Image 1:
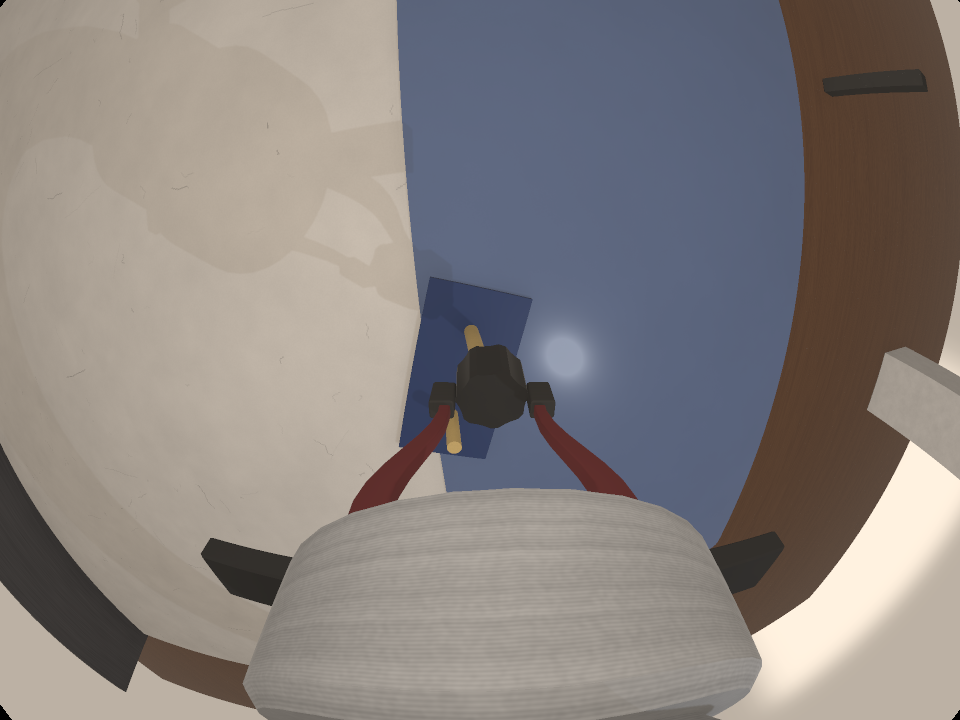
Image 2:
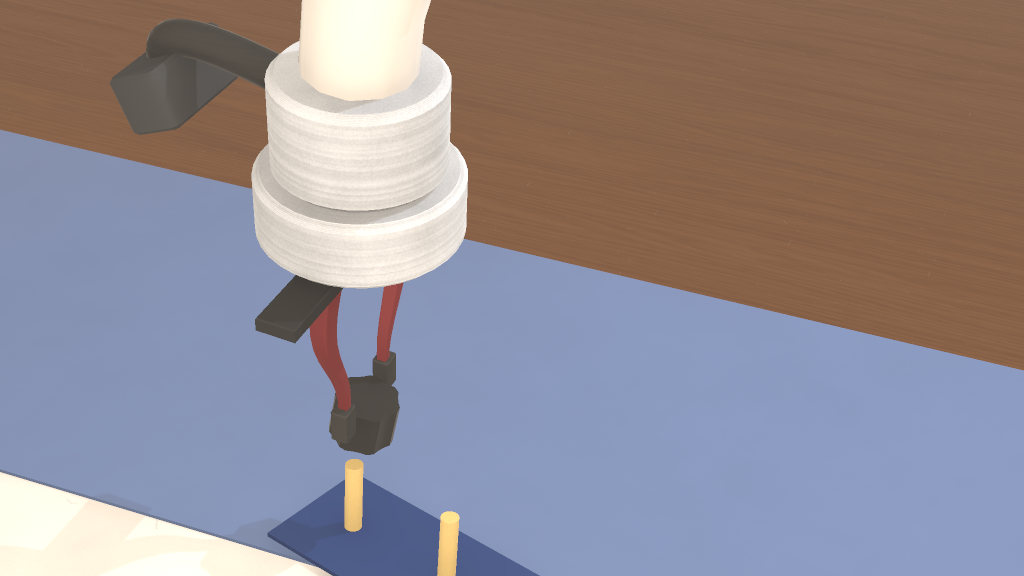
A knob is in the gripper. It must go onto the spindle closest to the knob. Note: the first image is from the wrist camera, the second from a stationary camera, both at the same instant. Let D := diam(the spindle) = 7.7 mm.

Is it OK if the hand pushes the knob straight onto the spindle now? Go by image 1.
No. Swing the knob's back end 7° to the right and 9° toward the viewer, pivoting on its leading end. Shift the knob 3 mm to the left and 2 mm toward the viewer. Then push it straight on.
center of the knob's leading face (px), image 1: [489, 371]
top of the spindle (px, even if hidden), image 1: [477, 354]
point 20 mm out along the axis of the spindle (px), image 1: [483, 373]
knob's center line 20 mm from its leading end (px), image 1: [492, 402]
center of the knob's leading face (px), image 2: [361, 431]
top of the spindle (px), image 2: [354, 464]
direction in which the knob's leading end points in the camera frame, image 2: [-0.20, 0.75, 0.63]
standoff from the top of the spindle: 16 mm
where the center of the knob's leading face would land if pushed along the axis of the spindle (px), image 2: [360, 461]
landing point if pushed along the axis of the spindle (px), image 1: [485, 357]
